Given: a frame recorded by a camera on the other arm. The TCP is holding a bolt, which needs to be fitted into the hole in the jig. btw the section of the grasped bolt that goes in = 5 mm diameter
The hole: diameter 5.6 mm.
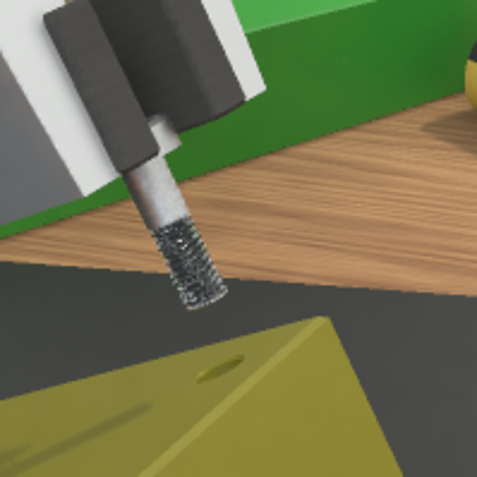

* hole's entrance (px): x=218, y=368
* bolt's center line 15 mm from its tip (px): x=146, y=175
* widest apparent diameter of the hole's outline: 52 px
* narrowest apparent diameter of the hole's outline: 12 px
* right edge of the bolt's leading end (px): x=227, y=290
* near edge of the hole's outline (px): x=221, y=374
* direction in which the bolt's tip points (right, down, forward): [0.40, 0.89, 0.21]
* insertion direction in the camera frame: [0.40, 0.89, 0.21]
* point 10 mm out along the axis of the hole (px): x=179, y=288
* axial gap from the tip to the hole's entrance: 7.8 mm
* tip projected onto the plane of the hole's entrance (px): x=238, y=363

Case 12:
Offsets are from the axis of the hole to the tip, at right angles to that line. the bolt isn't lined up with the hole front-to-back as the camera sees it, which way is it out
forward, toward the camera

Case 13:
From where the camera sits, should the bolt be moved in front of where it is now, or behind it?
behind
